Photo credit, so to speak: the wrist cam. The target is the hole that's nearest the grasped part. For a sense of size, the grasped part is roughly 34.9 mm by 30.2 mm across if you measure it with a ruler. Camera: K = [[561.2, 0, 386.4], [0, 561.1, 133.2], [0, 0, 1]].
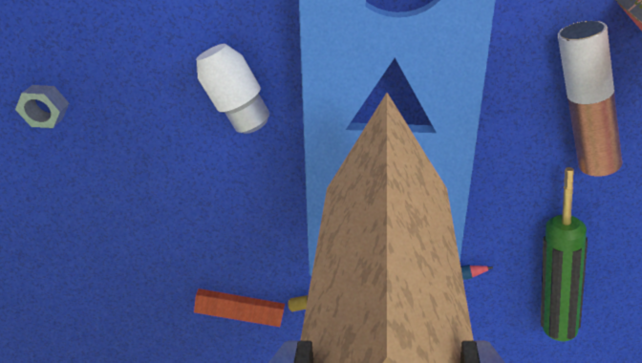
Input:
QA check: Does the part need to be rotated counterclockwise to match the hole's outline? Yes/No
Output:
No

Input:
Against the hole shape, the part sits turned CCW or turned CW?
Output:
CCW

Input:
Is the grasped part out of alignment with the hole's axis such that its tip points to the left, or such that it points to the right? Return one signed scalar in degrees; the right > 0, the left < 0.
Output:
0

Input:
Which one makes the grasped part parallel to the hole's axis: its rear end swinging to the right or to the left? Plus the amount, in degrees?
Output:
0°

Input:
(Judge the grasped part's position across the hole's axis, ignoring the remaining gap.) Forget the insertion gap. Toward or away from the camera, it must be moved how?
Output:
Away from the camera

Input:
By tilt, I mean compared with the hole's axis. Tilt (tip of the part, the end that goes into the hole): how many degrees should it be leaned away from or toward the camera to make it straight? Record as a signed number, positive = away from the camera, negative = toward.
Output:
-2°
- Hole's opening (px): (392, 107)
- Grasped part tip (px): (386, 158)
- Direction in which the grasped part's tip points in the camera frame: [0.00, -0.46, 0.89]
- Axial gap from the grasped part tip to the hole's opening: 55.2 mm
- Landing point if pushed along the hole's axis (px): (387, 78)
